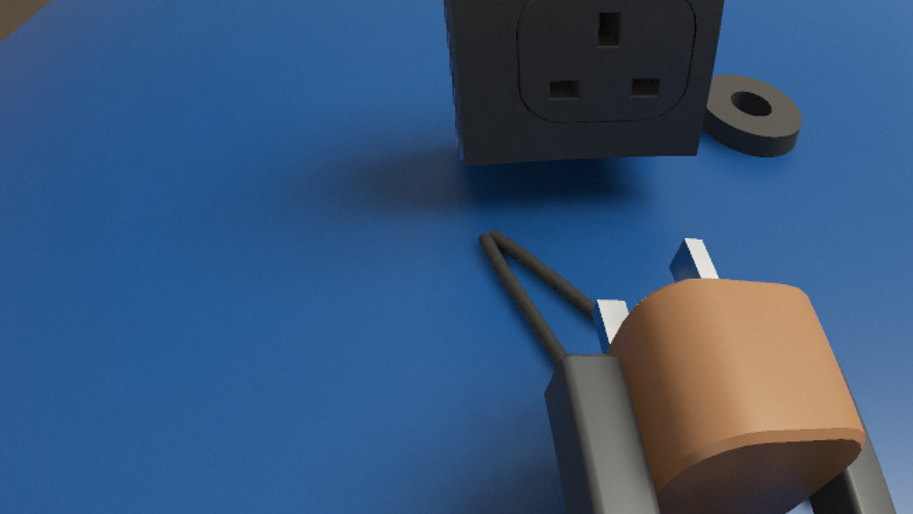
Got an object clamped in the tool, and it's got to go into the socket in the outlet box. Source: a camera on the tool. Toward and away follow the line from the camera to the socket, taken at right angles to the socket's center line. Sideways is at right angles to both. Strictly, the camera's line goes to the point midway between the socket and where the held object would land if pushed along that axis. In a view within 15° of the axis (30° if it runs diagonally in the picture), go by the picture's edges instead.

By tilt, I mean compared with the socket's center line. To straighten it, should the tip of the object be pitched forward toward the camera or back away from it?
The tip should be pitched back away from the camera.

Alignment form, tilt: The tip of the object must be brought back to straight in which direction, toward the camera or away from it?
The tip must be brought back 2° away from the camera.

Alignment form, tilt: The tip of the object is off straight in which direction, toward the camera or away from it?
The tip is off straight by 2° toward the camera.

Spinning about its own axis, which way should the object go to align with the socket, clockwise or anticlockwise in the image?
It should go anticlockwise.

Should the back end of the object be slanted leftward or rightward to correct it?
It should be slanted leftward.

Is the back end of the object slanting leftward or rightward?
It slants rightward.

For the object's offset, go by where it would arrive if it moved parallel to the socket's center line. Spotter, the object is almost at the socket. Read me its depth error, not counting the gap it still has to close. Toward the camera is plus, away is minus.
-14.5 mm

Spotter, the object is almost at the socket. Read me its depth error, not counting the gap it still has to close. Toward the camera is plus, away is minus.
-14.5 mm

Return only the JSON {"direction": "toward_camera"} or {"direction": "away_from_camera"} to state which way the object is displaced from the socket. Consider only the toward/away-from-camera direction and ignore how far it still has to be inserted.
{"direction": "away_from_camera"}

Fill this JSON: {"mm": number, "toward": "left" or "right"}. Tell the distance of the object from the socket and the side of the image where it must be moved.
{"mm": 7.0, "toward": "right"}
